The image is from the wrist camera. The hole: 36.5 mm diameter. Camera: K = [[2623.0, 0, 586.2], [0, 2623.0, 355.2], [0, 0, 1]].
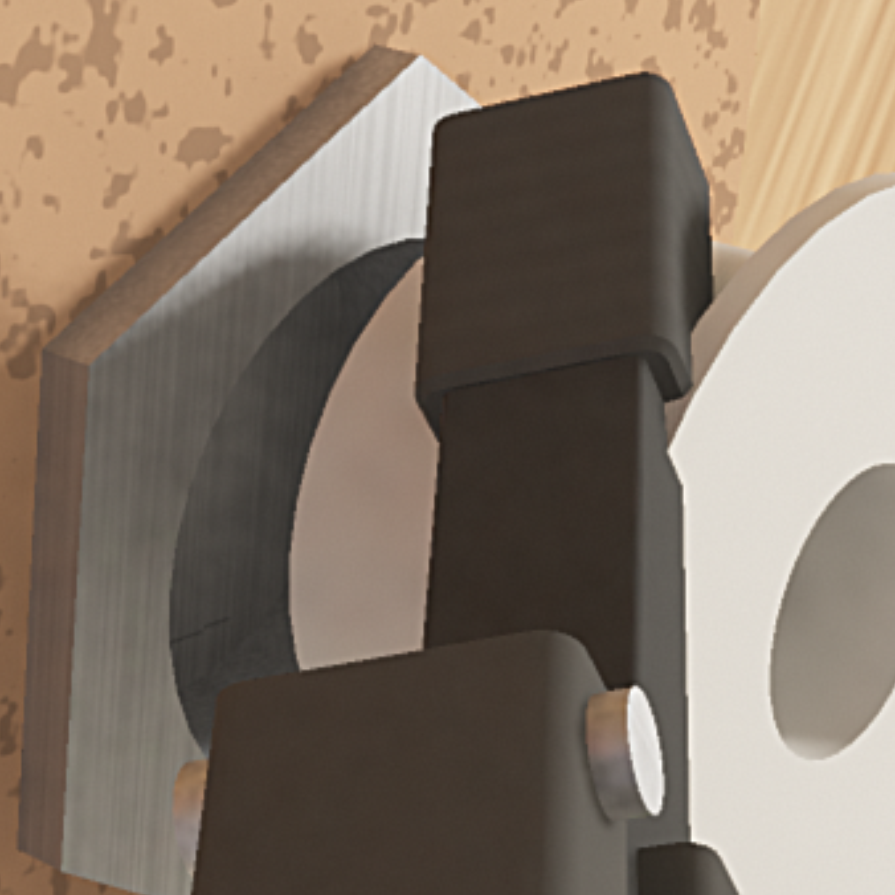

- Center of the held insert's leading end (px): (494, 492)
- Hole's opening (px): (379, 525)
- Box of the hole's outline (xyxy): [169, 237, 557, 807]
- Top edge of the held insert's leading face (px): (590, 213)
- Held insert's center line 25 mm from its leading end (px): (851, 611)
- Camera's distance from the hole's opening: 16.3 cm
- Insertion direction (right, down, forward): [-0.80, -0.24, 0.54]
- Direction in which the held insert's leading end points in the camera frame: [-0.80, -0.23, 0.56]
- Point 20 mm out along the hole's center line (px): (644, 621)
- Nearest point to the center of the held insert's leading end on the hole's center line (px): (481, 562)
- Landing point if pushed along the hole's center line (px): (392, 457)
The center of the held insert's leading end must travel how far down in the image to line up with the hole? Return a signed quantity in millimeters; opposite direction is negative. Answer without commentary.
4
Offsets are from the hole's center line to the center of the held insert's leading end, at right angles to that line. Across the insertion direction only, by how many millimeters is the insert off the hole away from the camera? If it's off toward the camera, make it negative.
-1 mm
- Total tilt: 1°
